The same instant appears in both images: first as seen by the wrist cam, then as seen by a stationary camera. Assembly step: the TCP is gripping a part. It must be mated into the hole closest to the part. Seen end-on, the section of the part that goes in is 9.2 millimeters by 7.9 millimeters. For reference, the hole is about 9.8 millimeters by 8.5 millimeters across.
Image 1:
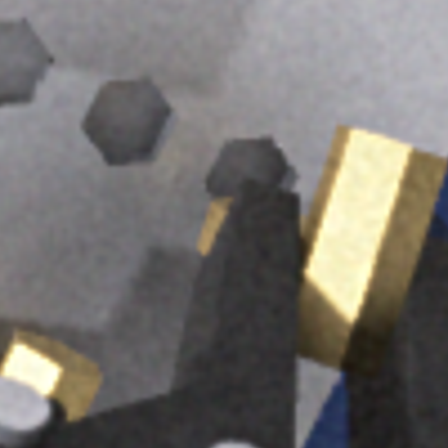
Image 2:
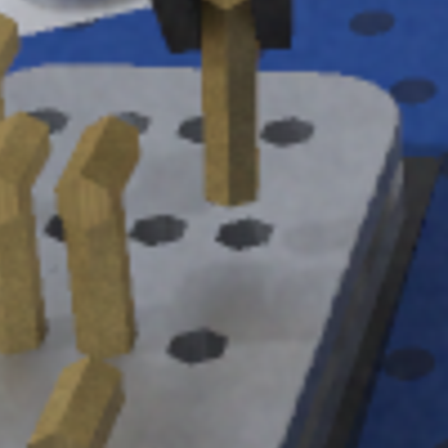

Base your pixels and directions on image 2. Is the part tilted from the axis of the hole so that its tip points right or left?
Left
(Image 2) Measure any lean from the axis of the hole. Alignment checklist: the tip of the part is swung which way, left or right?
left
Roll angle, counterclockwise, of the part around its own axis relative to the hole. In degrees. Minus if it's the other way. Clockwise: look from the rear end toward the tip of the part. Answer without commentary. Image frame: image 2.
8
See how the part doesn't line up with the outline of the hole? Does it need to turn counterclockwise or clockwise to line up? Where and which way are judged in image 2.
clockwise
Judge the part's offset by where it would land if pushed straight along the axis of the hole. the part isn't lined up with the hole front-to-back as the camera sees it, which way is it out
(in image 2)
forward, toward the camera
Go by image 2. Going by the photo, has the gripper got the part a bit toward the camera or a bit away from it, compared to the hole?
A bit toward the camera, 4.0 mm.
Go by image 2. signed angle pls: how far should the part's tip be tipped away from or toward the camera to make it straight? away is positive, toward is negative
+5°
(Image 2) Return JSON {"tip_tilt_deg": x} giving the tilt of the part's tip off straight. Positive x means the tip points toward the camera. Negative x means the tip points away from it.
{"tip_tilt_deg": 5}
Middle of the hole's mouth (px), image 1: (251, 180)
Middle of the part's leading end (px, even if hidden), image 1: (241, 235)
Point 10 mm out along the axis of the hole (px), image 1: (265, 198)
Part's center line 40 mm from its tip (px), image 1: (350, 308)
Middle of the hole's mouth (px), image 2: (244, 233)
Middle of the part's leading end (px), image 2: (231, 196)
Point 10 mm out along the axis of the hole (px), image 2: (239, 177)
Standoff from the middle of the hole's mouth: 9.1 mm
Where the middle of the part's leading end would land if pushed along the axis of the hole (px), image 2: (236, 248)
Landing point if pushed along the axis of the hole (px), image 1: (230, 216)
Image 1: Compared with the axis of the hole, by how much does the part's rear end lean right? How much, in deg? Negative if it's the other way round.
5
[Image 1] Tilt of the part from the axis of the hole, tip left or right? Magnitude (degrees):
Left, 5°
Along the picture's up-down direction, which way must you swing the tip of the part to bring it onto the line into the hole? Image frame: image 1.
Upward
